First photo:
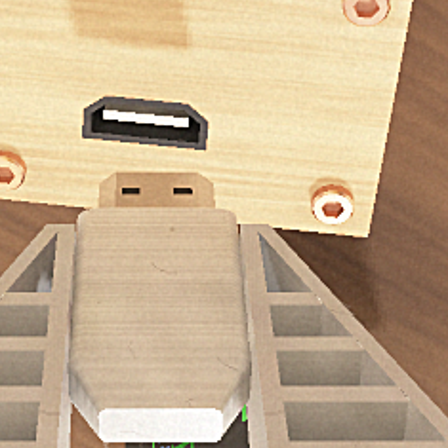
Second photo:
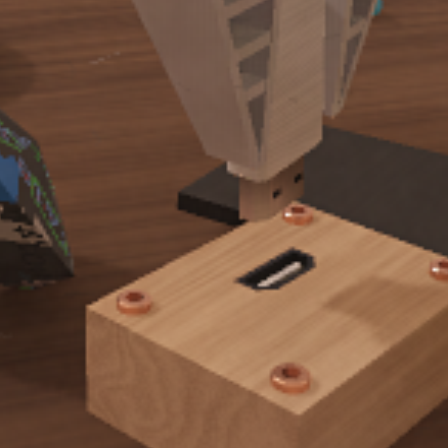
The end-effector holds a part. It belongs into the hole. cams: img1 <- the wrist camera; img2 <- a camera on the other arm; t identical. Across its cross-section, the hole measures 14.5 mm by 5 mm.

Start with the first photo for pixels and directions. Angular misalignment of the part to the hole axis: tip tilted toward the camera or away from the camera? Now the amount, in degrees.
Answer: away, 1°
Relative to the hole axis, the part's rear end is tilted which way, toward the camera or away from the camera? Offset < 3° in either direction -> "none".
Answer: none
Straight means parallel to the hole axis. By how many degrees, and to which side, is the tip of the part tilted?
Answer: 6° to the left
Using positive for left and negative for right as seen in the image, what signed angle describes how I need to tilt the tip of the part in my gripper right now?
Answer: -6°
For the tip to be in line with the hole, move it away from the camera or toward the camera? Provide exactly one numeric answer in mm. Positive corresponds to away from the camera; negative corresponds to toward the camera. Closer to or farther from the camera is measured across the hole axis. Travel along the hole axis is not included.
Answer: 0.5
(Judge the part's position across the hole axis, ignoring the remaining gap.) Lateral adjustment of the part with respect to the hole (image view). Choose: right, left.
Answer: Left
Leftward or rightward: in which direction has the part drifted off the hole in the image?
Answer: Rightward
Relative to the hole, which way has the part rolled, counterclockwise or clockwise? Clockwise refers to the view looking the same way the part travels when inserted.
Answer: counterclockwise
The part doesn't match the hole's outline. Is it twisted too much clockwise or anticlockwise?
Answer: anticlockwise
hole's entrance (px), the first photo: (145, 122)
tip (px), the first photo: (156, 185)
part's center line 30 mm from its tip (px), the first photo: (159, 356)
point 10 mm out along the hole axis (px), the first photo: (136, 166)
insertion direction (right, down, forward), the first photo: [0.11, -0.56, 0.82]
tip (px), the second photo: (275, 204)
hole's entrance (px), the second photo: (280, 270)
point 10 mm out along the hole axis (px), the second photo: (283, 218)
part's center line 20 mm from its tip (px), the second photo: (275, 94)
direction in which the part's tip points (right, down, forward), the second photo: [0.05, 0.88, 0.47]
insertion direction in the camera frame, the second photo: [-0.01, 0.92, 0.39]
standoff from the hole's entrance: 13.8 mm
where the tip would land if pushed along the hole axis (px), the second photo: (271, 277)
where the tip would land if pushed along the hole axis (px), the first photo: (166, 122)
